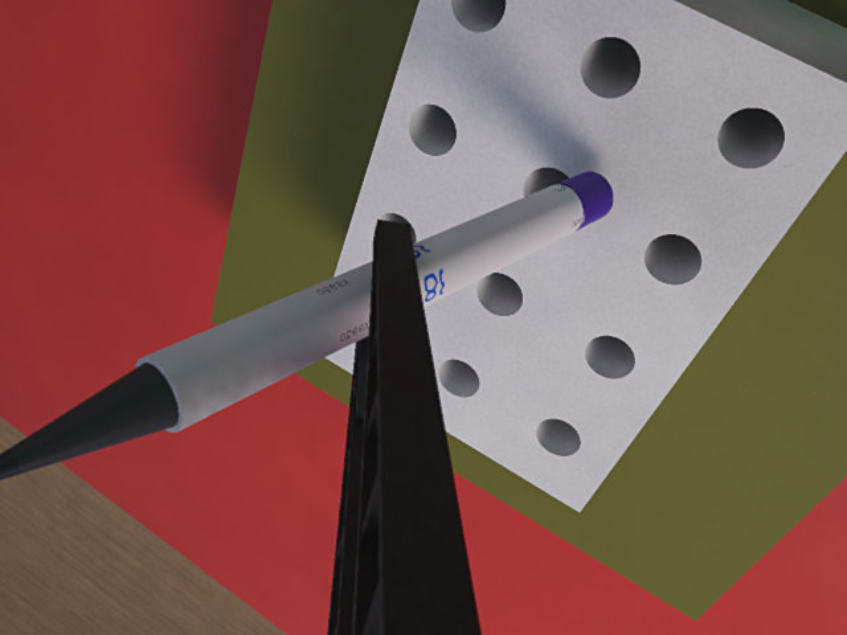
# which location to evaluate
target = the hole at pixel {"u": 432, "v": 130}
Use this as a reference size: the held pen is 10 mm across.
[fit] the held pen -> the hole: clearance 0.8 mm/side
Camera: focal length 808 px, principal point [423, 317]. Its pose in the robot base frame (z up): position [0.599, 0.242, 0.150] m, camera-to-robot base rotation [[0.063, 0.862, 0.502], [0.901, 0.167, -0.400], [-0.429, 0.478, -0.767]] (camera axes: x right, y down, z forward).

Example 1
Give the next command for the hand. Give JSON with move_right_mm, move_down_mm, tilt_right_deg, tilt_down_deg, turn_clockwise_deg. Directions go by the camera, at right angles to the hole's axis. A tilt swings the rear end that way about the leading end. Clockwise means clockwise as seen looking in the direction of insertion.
{"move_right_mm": -38.1, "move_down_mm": -6.8, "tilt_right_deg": 16, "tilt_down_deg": 3, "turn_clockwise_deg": 0}
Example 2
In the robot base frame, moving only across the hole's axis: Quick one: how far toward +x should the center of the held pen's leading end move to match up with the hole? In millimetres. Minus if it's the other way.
-9
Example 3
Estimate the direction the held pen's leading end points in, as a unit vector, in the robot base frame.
[0.08, 0.28, -0.96]
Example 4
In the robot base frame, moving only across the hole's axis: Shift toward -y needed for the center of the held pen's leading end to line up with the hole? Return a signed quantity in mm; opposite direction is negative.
38
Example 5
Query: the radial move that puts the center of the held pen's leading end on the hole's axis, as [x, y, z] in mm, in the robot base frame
[-9.5, -37.5, 0.0]
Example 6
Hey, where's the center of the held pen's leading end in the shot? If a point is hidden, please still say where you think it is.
[594, 194]
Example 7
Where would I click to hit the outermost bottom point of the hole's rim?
[432, 155]
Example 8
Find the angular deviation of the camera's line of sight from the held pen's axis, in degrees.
34°
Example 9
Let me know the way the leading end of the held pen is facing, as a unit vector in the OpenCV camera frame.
[0.66, -0.34, 0.66]
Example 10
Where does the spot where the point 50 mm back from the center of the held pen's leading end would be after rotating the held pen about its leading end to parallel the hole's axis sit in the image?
[509, 309]
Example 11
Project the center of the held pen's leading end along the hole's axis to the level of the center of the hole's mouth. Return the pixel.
[598, 188]
